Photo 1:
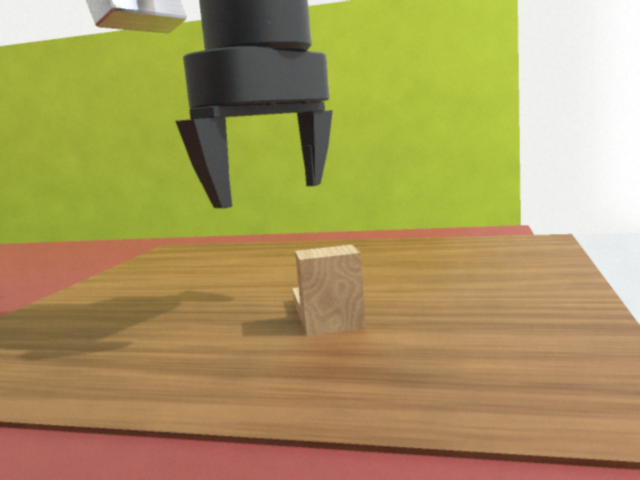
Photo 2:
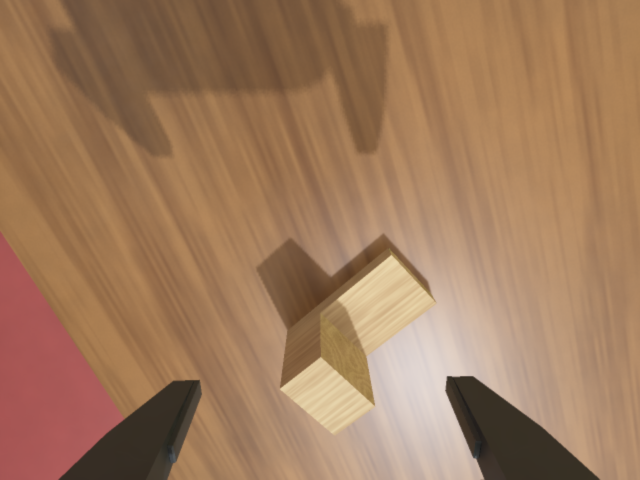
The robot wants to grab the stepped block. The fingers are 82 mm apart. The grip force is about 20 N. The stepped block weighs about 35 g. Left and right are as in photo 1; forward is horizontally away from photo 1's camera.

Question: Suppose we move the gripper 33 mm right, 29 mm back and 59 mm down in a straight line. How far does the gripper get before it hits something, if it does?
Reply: All the way
